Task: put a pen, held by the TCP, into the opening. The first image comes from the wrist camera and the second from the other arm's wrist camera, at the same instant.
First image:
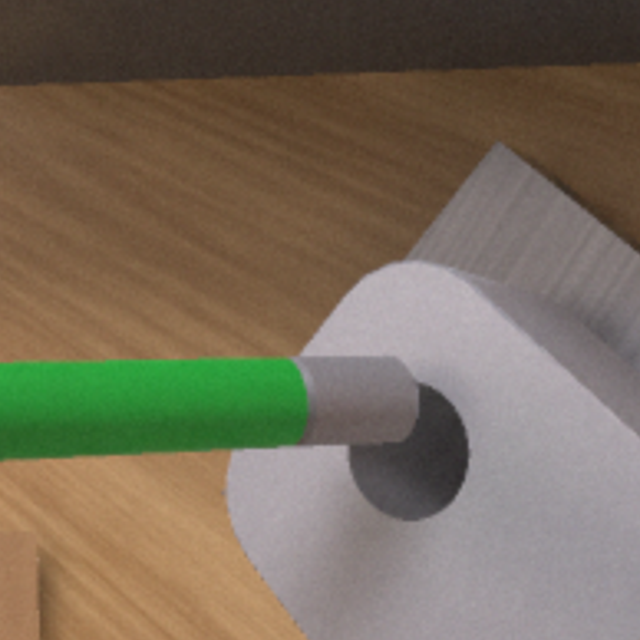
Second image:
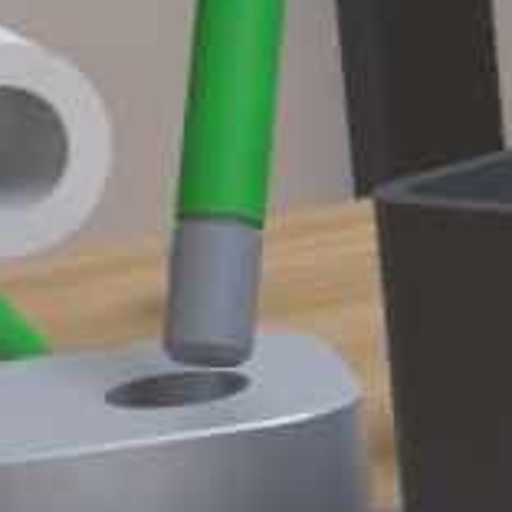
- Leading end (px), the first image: [399, 398]
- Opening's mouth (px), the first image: [406, 449]
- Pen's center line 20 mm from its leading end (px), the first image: [220, 404]
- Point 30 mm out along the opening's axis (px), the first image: [225, 431]
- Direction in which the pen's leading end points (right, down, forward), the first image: [0.92, 0.05, 0.38]
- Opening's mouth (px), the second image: [177, 389]
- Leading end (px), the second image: [206, 361]
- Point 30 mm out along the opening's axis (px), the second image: [143, 72]
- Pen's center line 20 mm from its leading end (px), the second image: [226, 151]
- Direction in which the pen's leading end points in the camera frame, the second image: [-0.06, 0.97, -0.25]
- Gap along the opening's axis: 3.2 mm
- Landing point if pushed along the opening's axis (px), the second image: [209, 395]
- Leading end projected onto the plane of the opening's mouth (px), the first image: [416, 400]

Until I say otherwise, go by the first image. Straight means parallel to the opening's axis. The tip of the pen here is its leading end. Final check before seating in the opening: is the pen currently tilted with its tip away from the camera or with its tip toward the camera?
It is tilted with its tip 24° toward the camera.

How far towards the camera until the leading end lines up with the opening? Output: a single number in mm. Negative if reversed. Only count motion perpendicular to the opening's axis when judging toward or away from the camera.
-0.7

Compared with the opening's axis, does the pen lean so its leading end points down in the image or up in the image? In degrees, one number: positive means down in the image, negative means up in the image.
-8

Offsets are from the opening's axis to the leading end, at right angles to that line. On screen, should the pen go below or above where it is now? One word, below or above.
below

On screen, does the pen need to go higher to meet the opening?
No

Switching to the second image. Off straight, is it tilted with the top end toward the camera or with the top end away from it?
Top away

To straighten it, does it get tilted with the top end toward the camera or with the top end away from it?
Top toward

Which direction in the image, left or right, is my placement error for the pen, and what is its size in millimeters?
Right, 2.9 mm
